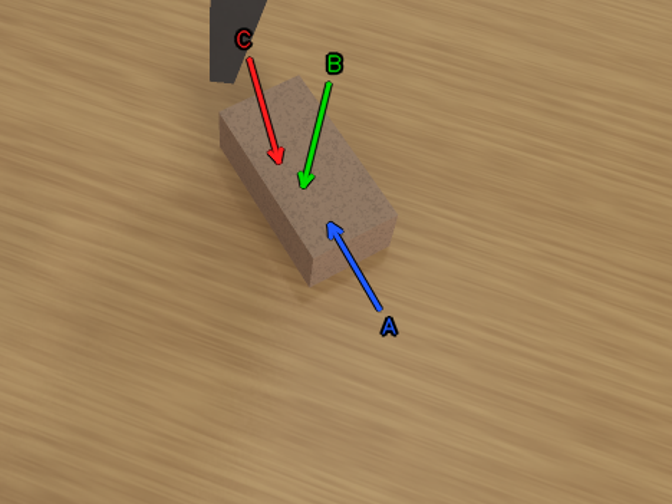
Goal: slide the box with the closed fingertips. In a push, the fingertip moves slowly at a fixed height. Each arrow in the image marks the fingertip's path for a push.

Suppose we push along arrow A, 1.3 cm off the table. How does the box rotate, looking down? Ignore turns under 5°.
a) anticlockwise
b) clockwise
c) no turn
c

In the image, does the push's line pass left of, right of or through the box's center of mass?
Through it

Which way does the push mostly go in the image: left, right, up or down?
up

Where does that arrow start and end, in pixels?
From [379, 309] to [330, 224]
